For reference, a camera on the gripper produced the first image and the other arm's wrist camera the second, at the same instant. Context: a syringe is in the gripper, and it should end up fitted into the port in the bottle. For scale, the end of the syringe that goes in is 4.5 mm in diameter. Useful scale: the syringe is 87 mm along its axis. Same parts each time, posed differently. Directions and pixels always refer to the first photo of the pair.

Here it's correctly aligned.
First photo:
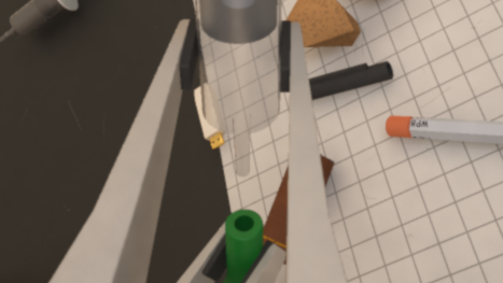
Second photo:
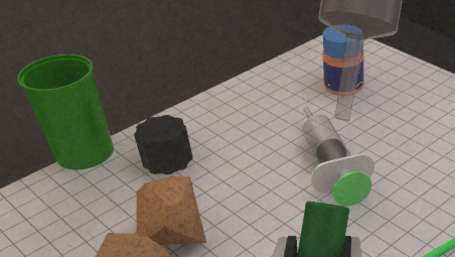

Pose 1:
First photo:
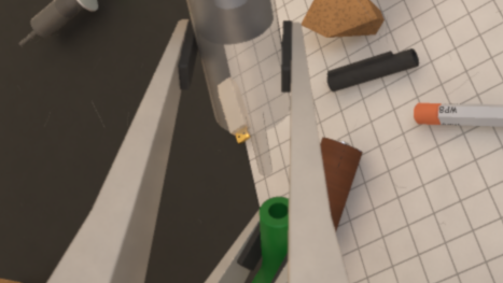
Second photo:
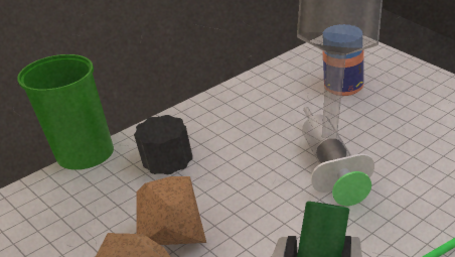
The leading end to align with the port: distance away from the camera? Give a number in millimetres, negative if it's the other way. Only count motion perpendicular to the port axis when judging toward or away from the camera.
-0.4

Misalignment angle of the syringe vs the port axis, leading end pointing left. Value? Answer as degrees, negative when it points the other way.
-6

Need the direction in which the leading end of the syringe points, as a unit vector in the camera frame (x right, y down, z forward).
[0.12, 0.83, 0.54]

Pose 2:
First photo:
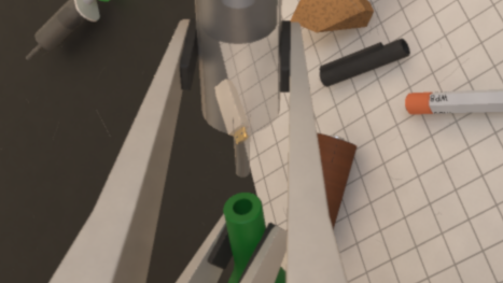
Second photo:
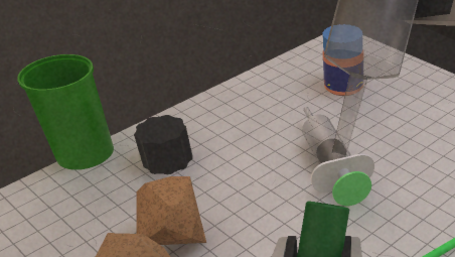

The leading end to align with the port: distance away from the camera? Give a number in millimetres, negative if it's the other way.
-0.7

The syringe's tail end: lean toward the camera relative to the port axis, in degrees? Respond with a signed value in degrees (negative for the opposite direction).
1

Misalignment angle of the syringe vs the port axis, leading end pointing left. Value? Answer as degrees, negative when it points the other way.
6

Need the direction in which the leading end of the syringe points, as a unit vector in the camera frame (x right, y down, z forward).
[-0.02, 0.84, 0.54]

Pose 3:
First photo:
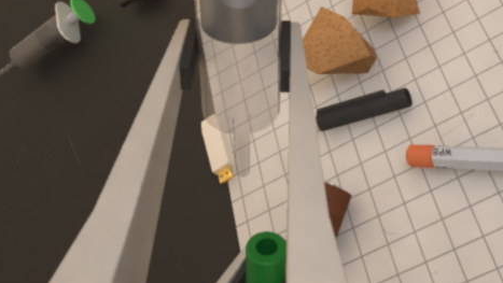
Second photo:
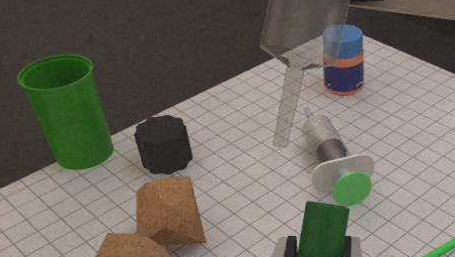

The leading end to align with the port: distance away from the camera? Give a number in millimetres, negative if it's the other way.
-14.3

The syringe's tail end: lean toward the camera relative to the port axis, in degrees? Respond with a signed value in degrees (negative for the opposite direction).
4

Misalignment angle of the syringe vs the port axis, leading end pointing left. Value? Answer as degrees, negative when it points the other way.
0

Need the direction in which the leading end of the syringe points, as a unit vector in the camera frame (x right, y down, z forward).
[-0.02, 0.84, 0.54]

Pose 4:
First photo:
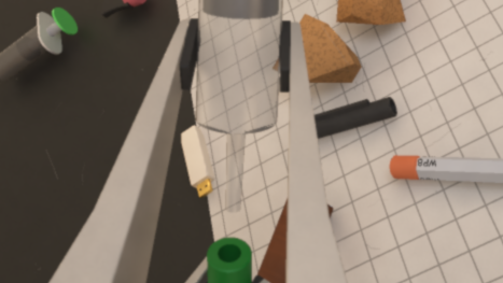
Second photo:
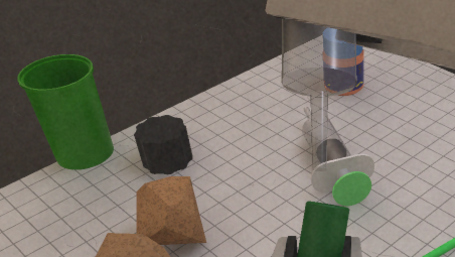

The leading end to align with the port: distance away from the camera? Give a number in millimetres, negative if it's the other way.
-6.0

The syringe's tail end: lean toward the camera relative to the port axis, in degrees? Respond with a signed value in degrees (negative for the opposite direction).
-16

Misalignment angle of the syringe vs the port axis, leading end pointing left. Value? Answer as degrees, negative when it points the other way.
3

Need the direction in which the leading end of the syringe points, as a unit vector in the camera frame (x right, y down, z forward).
[-0.05, 0.98, 0.17]

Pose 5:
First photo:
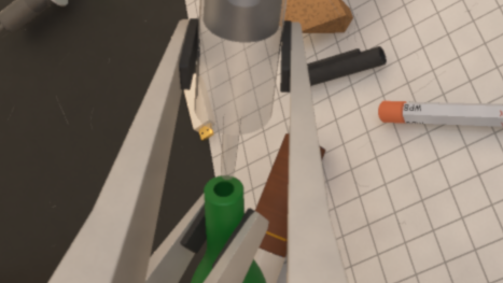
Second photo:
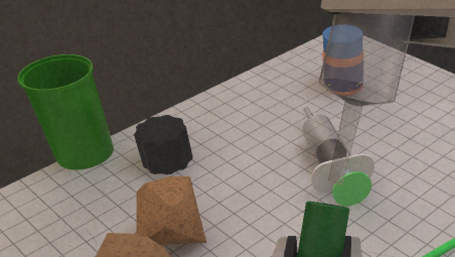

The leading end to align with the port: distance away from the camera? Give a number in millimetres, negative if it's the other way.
0.1

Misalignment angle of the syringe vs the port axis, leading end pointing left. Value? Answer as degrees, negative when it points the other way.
5

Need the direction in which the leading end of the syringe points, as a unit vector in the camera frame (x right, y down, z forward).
[-0.11, 0.85, 0.51]
